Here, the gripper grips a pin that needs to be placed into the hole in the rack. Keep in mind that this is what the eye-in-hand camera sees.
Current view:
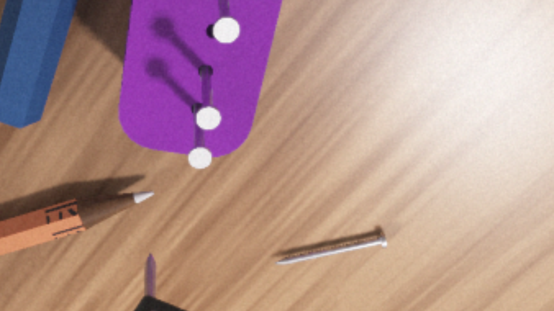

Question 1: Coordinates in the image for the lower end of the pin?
(150, 253)

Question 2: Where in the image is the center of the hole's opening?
(213, 31)

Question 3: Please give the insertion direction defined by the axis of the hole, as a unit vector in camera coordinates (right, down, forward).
[0.01, -0.65, 0.76]

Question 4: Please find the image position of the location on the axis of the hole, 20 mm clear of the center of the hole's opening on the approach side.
(217, 79)

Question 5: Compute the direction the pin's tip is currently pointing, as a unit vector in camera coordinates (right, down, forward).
[0.00, -0.68, 0.73]

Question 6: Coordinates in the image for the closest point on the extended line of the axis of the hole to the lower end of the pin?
(222, 141)

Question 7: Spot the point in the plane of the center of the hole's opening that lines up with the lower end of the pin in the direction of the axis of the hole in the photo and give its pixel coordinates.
(155, 131)

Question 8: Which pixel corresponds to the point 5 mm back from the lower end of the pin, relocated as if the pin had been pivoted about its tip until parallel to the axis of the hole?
(150, 272)

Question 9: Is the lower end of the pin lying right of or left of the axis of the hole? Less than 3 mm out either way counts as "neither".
left

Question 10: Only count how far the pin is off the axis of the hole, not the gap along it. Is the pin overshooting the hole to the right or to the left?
left

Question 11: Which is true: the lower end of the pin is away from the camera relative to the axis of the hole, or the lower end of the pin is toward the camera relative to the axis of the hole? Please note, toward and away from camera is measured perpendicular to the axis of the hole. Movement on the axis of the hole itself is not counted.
away

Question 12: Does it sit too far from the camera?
Yes.

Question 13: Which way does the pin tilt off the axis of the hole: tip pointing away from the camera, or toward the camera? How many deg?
toward, 2.1 degrees

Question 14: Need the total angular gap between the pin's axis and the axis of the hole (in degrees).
2.2 degrees
